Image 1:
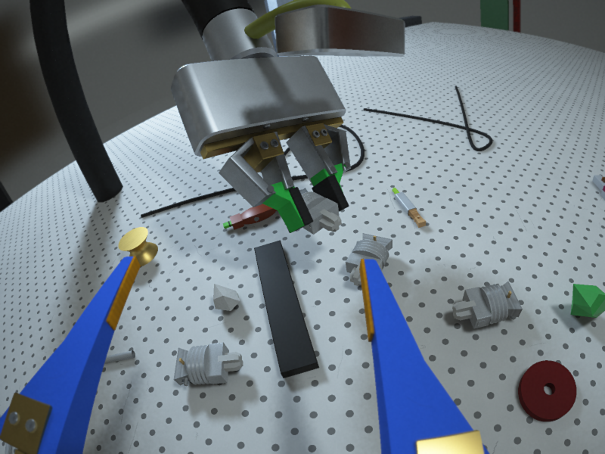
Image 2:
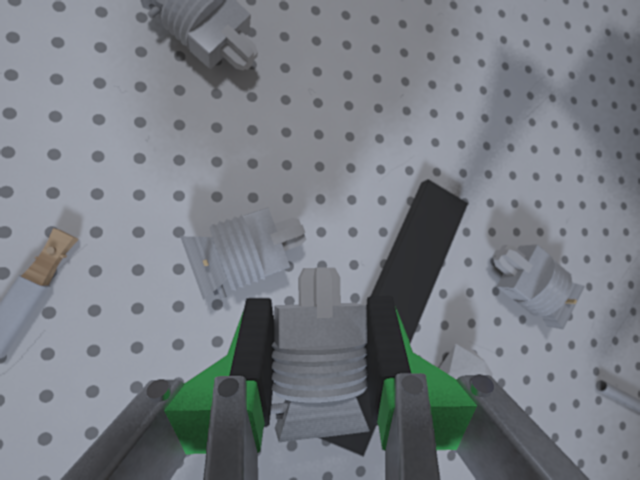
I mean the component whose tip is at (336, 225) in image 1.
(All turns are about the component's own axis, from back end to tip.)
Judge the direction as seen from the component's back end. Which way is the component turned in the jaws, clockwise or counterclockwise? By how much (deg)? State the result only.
14 degrees clockwise

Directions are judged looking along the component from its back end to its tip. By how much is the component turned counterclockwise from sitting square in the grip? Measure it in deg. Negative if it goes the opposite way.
-14
